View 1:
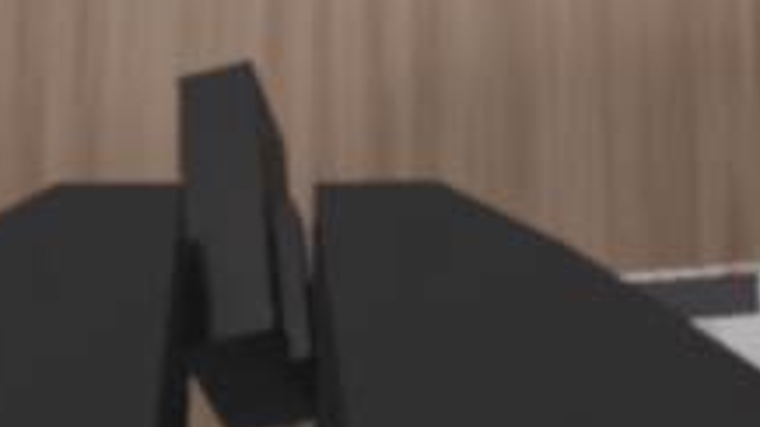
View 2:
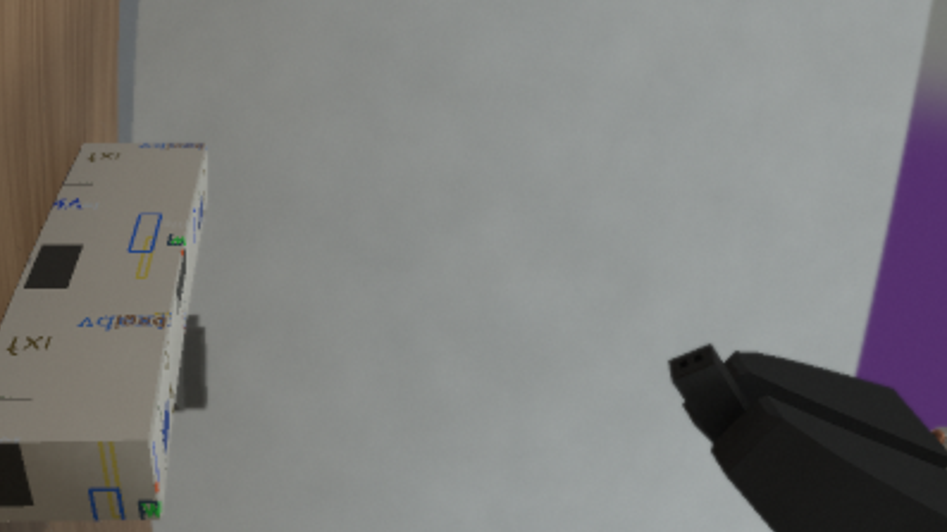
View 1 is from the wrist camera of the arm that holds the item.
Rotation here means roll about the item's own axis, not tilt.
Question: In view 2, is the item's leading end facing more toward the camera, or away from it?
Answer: Toward

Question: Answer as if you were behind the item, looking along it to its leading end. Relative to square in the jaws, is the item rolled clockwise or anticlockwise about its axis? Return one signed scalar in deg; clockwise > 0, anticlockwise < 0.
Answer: -16
